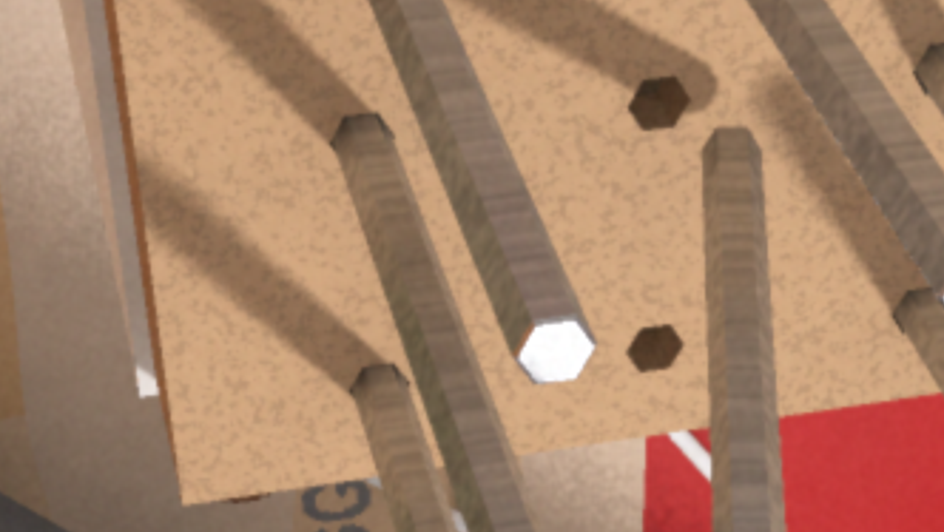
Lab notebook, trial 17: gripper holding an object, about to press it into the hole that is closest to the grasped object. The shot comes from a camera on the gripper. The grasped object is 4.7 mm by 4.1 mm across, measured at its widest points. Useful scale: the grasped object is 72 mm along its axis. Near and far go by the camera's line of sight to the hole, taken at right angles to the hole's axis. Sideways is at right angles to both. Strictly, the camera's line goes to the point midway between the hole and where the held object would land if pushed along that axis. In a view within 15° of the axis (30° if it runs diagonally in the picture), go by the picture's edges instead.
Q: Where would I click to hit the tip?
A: (731, 147)

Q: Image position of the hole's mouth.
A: (659, 103)

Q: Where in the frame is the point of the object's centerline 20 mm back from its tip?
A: (737, 288)

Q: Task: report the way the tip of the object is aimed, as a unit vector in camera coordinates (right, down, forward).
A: [0.01, -0.67, 0.74]

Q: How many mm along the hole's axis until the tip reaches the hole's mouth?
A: 5.9 mm

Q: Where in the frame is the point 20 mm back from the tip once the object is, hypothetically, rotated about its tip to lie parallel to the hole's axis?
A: (808, 281)

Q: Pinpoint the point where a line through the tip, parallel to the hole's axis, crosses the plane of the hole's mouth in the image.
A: (710, 111)

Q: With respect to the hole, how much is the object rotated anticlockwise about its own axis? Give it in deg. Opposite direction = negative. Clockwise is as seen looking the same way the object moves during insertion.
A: 0

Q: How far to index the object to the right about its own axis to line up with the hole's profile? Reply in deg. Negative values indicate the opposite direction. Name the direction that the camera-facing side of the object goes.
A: 0

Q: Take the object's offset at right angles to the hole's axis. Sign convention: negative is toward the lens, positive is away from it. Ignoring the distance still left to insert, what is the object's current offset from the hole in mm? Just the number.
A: 3.1

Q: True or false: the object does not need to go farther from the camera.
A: True
